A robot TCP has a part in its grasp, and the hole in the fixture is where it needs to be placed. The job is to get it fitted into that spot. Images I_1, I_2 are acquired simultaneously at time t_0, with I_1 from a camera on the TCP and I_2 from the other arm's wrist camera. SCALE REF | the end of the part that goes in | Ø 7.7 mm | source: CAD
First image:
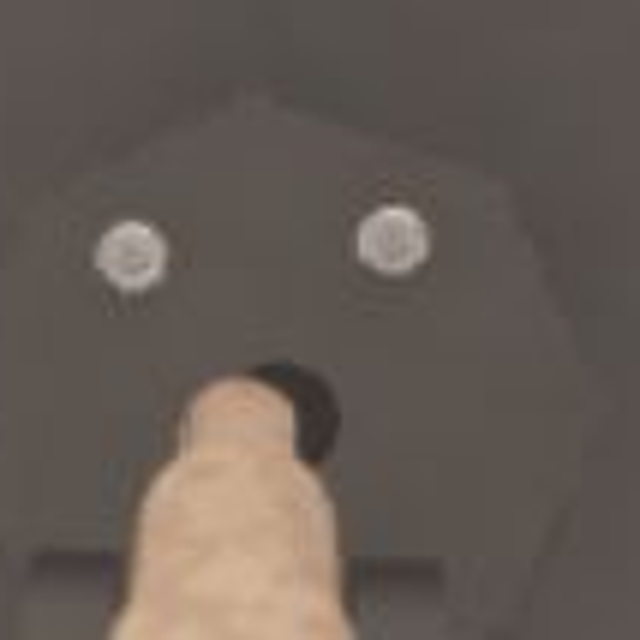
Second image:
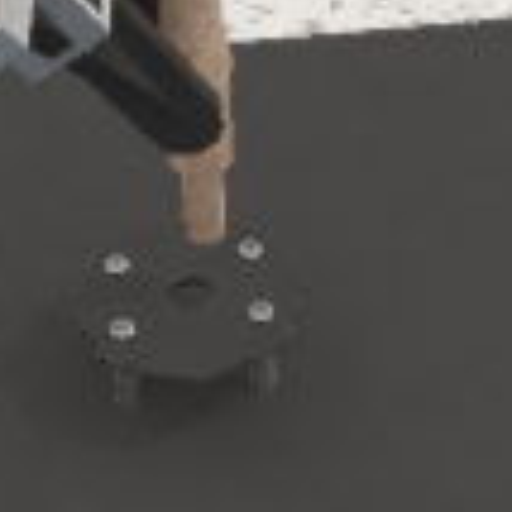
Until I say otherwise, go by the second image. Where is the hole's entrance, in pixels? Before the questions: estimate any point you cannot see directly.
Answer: (191,293)
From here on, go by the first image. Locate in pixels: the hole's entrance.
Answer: (279,419)
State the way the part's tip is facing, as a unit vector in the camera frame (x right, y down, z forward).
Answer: [0.03, -0.42, 0.91]
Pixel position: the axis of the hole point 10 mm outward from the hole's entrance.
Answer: (278,466)
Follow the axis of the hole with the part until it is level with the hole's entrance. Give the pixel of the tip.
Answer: (245,369)
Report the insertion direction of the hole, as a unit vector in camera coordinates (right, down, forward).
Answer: [0.05, -0.42, 0.91]
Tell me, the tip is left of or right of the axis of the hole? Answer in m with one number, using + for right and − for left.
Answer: -0.003
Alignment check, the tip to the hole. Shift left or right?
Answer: Right
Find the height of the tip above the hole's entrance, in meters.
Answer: 0.014
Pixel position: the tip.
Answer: (240,432)
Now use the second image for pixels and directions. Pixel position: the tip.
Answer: (206,231)
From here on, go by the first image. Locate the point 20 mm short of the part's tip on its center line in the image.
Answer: (236,542)
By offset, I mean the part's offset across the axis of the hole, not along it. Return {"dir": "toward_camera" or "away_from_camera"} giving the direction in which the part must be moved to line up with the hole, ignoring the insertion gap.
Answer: {"dir": "away_from_camera"}
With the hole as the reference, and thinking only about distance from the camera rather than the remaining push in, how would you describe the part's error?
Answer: Closer to the camera than the target
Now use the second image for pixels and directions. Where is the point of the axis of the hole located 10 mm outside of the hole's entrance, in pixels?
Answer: (188,256)
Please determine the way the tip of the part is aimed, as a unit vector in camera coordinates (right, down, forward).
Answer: [0.02, 0.77, 0.63]
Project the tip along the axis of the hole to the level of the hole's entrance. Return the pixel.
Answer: (209,283)
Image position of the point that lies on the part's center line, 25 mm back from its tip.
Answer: (199,130)
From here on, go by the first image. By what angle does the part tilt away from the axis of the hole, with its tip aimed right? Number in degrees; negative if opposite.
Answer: -1
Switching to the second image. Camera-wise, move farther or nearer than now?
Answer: Nearer
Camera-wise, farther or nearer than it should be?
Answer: Farther
